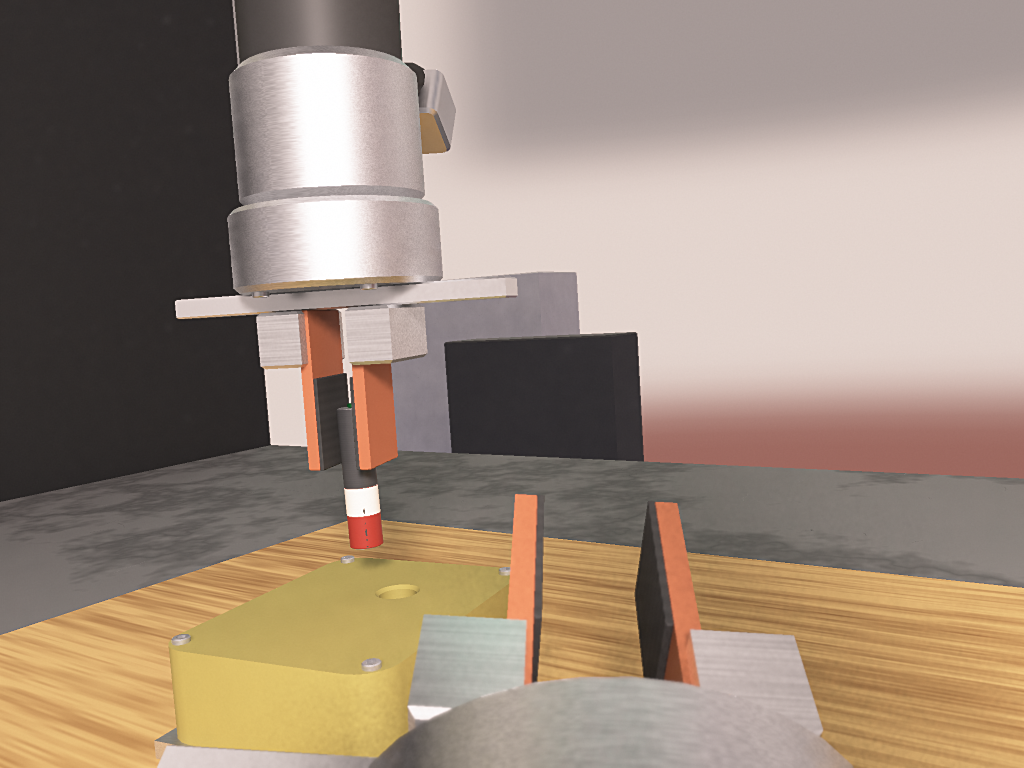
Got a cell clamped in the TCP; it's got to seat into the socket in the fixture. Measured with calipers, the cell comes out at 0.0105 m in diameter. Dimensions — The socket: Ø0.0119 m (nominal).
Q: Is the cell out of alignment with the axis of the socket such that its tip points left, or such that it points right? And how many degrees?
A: right, 1°
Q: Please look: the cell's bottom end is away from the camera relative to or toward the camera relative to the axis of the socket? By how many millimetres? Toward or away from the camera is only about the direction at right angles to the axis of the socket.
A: away, 4 mm
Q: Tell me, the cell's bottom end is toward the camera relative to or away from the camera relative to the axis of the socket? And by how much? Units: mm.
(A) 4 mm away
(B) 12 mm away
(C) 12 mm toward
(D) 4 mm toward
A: A
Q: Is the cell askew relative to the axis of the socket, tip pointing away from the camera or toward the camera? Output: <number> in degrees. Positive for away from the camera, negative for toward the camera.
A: -1
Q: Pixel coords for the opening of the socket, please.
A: x=397, y=591
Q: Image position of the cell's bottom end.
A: x=366, y=545
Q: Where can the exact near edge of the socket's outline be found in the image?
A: x=398, y=597
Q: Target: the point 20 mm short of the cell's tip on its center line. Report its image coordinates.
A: x=360, y=483
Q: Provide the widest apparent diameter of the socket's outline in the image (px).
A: 38 px
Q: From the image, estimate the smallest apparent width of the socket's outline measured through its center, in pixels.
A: 12 px
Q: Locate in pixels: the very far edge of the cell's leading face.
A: x=366, y=541
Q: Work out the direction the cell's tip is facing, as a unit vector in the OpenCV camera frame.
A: [0.09, 0.99, 0.08]
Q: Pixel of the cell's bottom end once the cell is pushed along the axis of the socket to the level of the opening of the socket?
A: x=370, y=591
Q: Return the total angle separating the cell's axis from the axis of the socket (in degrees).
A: 1°
